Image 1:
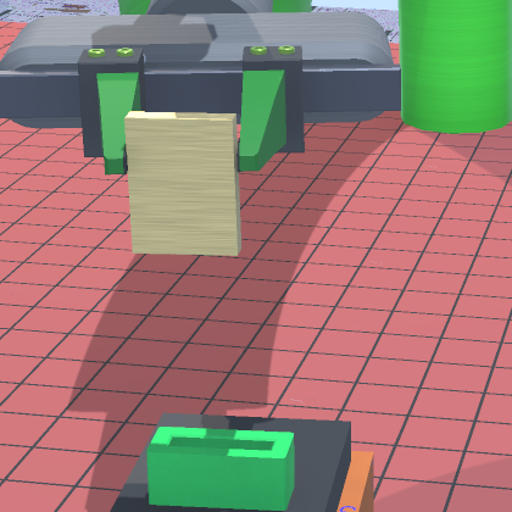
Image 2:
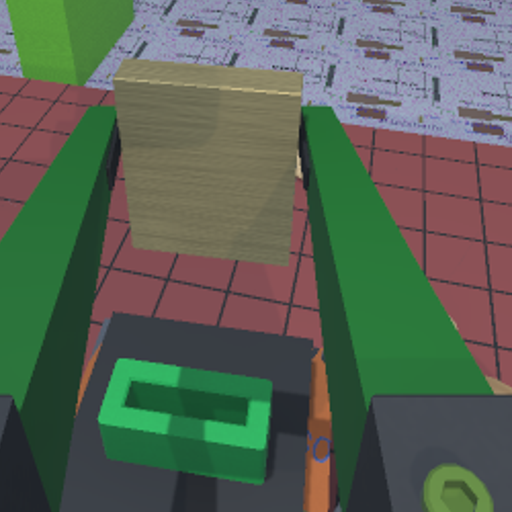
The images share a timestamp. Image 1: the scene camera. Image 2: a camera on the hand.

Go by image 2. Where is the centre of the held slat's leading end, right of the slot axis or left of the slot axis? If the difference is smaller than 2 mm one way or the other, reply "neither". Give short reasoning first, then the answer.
Lower end at [212, 245], slot at [186, 401]
Gap along the axis ≈ 55.1 mm
Pushed straight in, it lands at [219, 410]
Its miss has a component of 31.7 px right
Scale that way ≈ 4.39 px/mm
Offset = 31.7 / 4.39 = 7.2 mm
So: right
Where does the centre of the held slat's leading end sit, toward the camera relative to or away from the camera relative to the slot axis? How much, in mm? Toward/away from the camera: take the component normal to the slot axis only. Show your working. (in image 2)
Image 2: lower end at [212, 245], slot at [186, 401]
Image 1: lower end at [187, 251], slot at [221, 442]
Let g be the gap along the axis, d the offset away from image 2's camera, and s the offset to the right in image 2
s ≈ 7.2 mm
In image 2 it looks 24.2 mm out along the axis: 0.49 g + 0.87 d - 0.04 s = 24.2
In image 1 it looks 50.5 mm out along the axis: 0.9 g - 0.44 d - 0.02 s = 50.5
Solving: g = 54.9 mm, d = -2.8 mm
So: toward, 2.8 mm
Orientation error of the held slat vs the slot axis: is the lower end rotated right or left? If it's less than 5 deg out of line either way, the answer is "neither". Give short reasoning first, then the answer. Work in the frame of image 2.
Lower end at [212, 245]
30 mm back along its center line: [209, 113]
If it were straight, that would be at [206, 113]
The difference has a component of 2.6 px right
At about 6.46 px/mm, that's 2.6 / 6.46 = 0.4 mm
Its rear end leans asin(0.4 / 30) = 1° that way, so its lower end points left
So: neither
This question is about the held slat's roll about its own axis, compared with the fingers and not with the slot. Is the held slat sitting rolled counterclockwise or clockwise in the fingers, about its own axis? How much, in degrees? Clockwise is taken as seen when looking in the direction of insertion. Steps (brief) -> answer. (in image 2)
Across its lower end, its midline runs from [137, 236] to [289, 254]
Square in the fingers, that would run from [135, 245] to [289, 245]
So it's rolled about 8° clockwise
So: clockwise, 8 deg
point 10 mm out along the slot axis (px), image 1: [220, 409]
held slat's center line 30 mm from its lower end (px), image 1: [181, 142]
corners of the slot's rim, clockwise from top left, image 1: [172, 434], [274, 439], [270, 449], [167, 445]
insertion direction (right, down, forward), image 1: [-0.02, 0.95, 0.32]
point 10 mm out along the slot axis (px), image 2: [184, 376]
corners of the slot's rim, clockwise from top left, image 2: [131, 379], [249, 397], [245, 424], [123, 405]
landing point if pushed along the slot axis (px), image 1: [193, 439]
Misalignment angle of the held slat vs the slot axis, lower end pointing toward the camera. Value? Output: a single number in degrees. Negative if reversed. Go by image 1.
0
